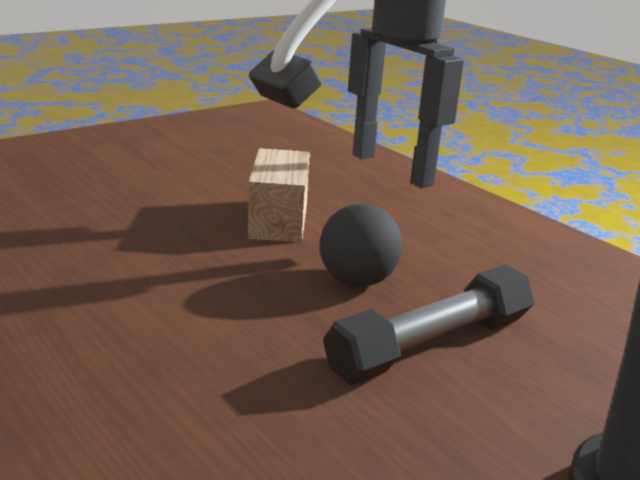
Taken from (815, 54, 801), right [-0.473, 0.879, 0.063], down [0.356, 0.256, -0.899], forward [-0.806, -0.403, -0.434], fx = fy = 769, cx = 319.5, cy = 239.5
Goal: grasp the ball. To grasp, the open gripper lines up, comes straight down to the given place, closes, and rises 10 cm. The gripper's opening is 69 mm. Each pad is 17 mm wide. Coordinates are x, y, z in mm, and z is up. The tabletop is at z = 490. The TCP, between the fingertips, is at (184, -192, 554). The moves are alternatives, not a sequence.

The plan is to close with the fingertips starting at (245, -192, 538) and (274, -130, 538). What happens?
It slips out as the fingers close.

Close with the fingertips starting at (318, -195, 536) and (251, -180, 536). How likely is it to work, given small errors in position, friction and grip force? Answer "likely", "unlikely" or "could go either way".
could go either way

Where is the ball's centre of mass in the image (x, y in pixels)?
(360, 245)

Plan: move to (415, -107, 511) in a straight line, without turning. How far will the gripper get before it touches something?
About 99 mm
